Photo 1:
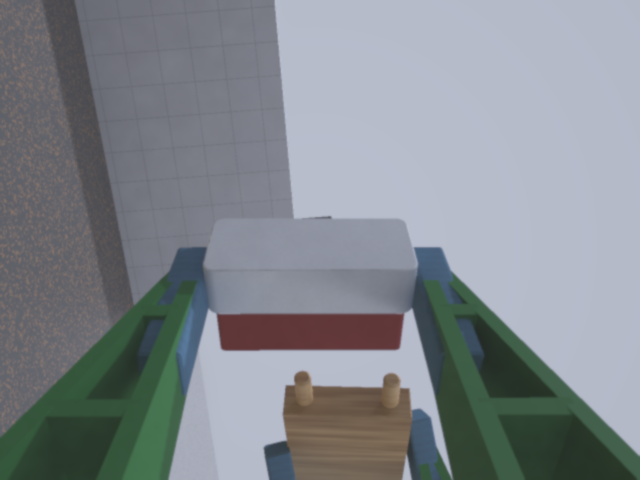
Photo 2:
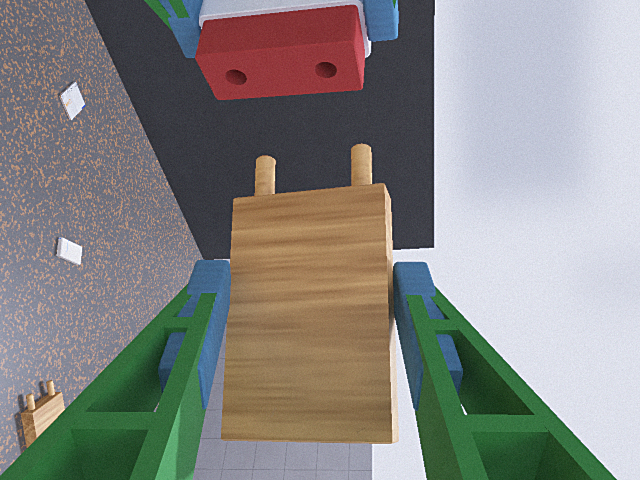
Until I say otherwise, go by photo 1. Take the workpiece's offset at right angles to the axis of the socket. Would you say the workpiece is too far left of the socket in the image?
No
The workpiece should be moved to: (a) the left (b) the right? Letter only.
a
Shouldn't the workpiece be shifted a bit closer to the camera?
Yes
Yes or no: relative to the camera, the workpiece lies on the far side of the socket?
Yes
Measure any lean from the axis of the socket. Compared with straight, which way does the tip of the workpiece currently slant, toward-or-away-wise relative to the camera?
Toward the camera
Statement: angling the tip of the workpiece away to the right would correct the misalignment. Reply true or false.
true
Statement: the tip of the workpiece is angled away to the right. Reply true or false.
false
